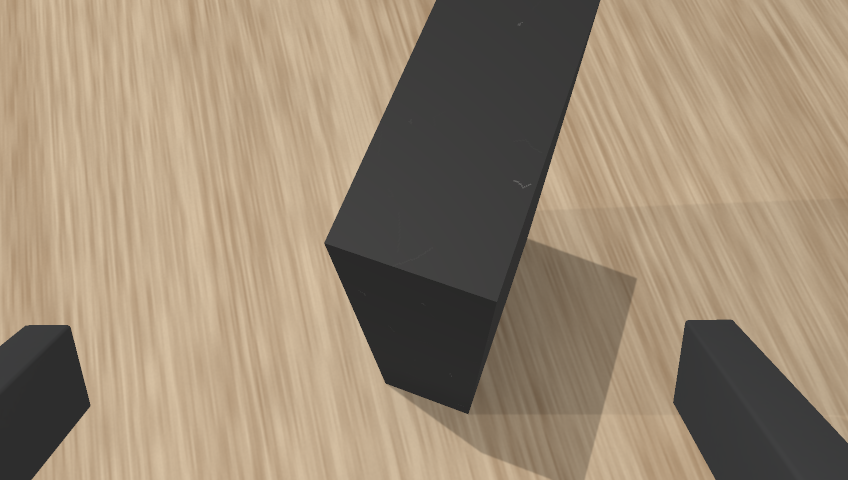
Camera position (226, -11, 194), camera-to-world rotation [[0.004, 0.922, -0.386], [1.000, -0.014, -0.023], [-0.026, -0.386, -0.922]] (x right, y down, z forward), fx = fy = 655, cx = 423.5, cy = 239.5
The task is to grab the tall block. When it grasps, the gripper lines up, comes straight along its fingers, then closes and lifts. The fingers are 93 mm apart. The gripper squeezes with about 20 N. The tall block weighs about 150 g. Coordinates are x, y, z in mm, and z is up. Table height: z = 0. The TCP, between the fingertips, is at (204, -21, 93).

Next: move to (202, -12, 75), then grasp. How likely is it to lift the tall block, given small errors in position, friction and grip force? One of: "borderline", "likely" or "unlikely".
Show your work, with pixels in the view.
Open fingertips: (185, 370) and (699, 367)
Their height above the table: 75 mm
Way in: clear.
The fingers overlap it by 4 mm from their tips.
They only catch its edge, so the first finger pushes it aside.
Answer: unlikely
